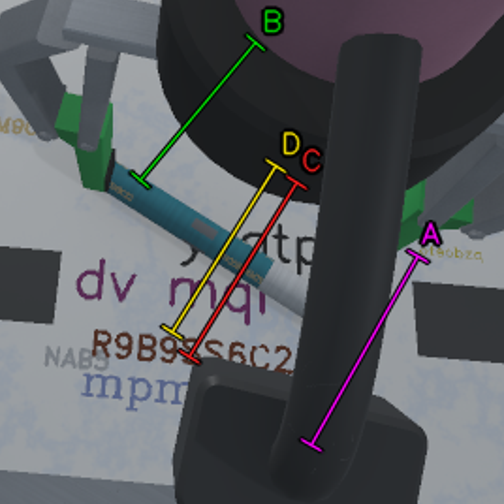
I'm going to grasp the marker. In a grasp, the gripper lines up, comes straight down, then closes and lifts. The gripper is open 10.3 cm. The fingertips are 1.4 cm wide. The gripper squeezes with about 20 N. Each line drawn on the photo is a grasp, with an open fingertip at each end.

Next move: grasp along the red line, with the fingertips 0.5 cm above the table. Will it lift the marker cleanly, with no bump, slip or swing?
Yes
